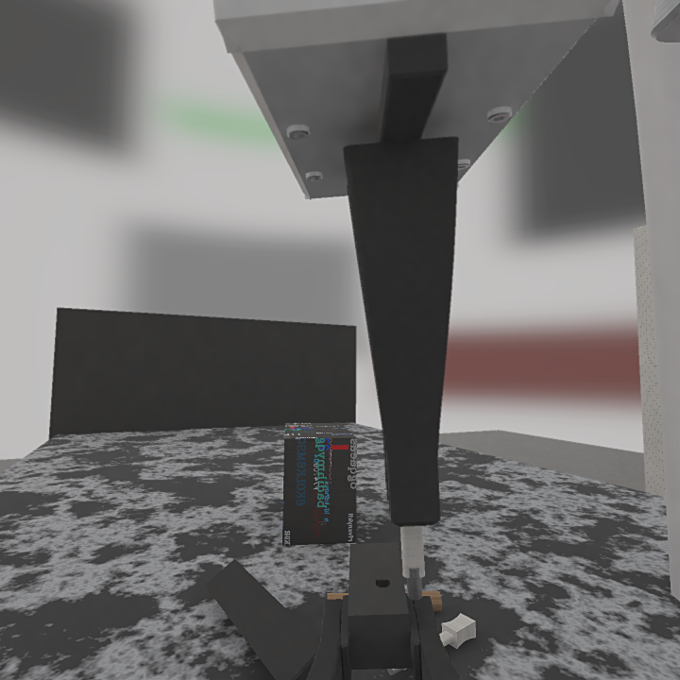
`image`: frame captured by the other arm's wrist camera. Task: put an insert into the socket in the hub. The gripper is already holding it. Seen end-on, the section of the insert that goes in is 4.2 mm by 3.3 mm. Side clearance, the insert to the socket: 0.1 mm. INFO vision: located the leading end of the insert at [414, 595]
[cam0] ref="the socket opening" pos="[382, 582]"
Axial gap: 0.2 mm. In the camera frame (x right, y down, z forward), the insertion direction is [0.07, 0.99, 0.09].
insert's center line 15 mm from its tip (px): [412, 546]
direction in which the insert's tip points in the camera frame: [0.07, 0.99, 0.11]
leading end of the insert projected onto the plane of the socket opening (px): [415, 595]
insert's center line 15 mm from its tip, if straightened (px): [412, 545]
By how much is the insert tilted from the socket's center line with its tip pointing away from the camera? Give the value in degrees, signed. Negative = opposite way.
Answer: 1
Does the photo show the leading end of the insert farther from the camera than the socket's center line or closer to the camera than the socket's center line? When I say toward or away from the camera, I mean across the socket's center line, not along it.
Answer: closer
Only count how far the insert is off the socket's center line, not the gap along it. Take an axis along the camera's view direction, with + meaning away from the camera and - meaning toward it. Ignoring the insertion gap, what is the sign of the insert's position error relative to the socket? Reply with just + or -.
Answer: -
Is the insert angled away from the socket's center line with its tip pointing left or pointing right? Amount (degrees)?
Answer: 0°
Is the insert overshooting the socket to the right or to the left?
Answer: right
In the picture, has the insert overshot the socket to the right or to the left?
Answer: It has overshot to the right.
